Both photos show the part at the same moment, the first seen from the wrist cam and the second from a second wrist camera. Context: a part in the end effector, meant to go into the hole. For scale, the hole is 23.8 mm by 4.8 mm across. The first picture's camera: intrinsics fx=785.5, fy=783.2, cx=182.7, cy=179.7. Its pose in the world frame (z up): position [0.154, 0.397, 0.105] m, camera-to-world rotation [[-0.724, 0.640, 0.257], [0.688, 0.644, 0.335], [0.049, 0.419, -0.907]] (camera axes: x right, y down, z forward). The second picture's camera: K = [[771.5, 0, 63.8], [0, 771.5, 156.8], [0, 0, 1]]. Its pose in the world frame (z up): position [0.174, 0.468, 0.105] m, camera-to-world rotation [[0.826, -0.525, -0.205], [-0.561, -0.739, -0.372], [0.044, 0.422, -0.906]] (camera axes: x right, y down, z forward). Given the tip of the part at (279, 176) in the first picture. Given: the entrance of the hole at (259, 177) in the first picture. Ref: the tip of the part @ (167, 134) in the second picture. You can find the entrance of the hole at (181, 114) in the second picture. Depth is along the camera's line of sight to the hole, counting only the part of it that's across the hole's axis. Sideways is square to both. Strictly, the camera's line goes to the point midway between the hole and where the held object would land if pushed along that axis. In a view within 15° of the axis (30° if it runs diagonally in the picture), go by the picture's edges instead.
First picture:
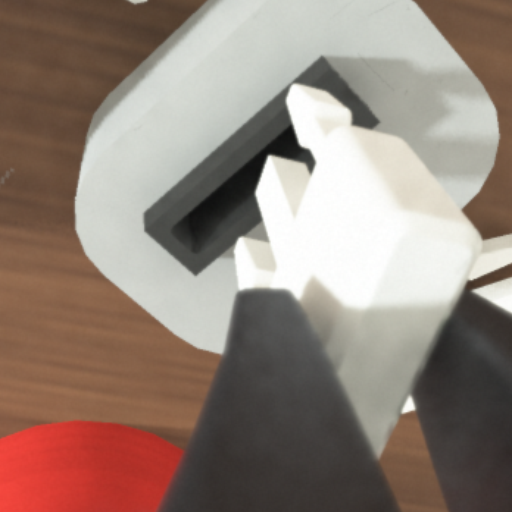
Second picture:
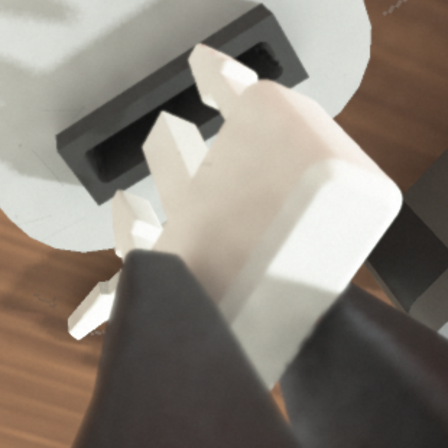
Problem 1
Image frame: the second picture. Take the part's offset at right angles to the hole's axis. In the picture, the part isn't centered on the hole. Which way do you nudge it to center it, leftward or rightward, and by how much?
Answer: Rightward, 2.2 mm

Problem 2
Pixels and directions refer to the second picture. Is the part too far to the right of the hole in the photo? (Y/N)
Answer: N

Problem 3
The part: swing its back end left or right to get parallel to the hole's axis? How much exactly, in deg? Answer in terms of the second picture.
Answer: 0°

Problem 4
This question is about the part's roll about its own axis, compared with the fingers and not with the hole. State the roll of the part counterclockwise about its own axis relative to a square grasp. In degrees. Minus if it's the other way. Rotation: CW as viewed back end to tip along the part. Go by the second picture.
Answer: -13

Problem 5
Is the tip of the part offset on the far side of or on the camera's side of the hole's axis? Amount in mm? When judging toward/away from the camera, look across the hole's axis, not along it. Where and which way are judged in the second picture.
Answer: 0.2 mm to the far side

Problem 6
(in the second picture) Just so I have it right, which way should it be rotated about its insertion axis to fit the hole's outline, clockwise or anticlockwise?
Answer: Clockwise

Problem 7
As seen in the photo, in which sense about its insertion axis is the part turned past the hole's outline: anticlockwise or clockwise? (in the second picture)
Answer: anticlockwise

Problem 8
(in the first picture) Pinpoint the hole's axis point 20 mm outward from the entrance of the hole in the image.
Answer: (290, 271)

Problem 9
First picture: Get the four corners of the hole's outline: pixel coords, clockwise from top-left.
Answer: (167, 230), (328, 92), (356, 122), (196, 256)

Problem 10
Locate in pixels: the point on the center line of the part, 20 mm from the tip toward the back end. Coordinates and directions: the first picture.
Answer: (316, 275)

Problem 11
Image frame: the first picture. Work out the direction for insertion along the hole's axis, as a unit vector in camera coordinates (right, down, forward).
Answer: [-0.05, -0.42, 0.91]

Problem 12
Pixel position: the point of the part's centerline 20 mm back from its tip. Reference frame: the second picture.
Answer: (207, 227)

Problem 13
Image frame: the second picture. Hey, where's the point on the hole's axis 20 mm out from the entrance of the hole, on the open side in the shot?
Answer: (222, 199)

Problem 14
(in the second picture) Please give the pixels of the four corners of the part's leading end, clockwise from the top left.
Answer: (197, 42), (231, 57), (140, 217), (109, 205)

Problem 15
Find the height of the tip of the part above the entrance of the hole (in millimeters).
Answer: 2.8

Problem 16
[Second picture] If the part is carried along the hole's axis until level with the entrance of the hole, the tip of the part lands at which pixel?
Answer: (163, 124)

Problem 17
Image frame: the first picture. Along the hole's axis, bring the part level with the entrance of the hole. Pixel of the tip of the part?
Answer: (275, 166)
